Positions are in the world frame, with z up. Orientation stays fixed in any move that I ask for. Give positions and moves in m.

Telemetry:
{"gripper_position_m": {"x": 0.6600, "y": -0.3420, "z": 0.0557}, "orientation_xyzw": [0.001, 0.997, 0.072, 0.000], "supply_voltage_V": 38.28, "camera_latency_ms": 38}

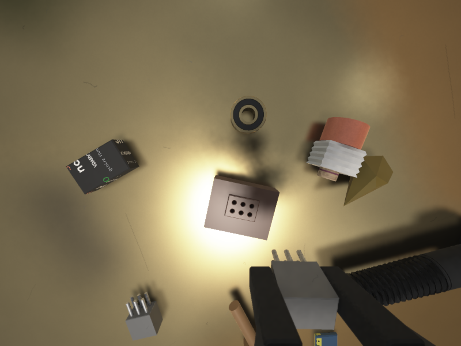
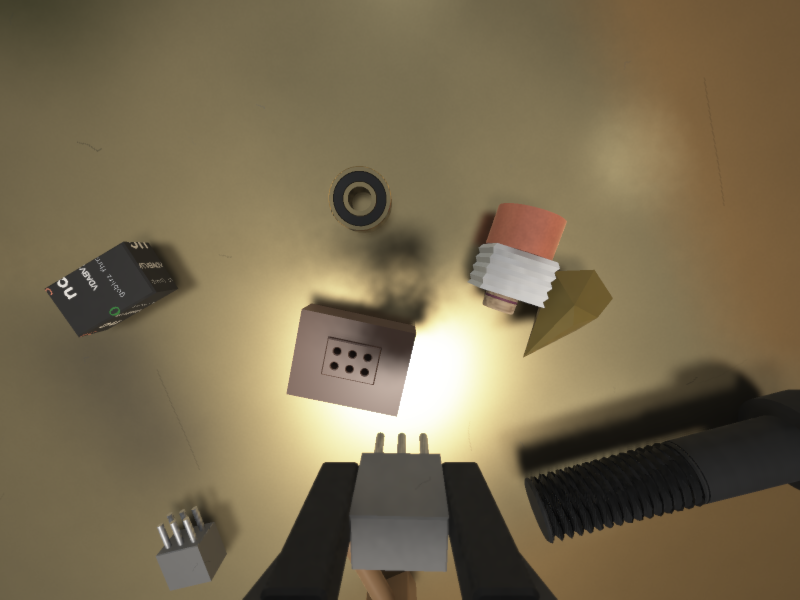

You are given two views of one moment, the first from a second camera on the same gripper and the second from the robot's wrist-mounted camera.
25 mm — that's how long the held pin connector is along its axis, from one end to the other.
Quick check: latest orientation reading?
[0.001, 0.997, 0.072, 0.000]
